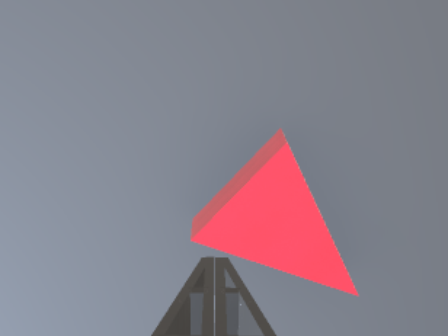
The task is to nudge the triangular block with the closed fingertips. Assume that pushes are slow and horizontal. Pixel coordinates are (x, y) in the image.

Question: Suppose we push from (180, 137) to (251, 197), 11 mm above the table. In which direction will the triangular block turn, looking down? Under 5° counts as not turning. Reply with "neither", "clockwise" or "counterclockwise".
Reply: neither
